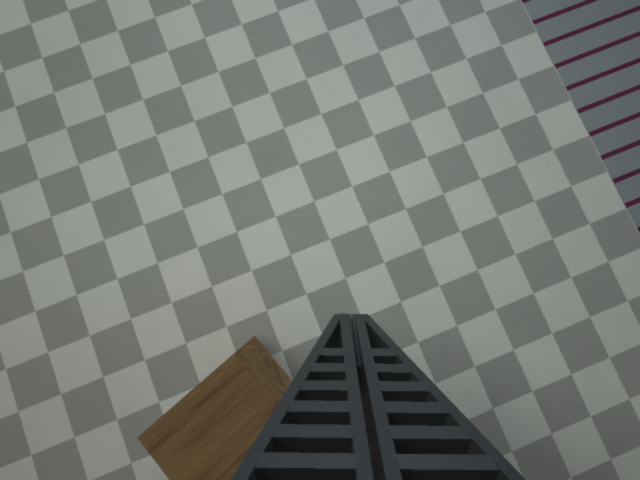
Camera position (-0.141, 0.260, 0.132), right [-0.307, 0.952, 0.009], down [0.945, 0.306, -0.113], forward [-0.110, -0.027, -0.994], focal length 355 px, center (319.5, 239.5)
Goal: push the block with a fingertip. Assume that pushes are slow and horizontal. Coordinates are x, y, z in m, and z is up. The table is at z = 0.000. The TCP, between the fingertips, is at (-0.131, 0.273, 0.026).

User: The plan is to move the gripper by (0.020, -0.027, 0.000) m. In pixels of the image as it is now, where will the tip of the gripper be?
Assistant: (242, 365)

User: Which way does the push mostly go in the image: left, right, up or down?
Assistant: left

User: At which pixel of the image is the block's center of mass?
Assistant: (231, 410)

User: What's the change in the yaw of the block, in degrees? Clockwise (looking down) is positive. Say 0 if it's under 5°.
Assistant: -20
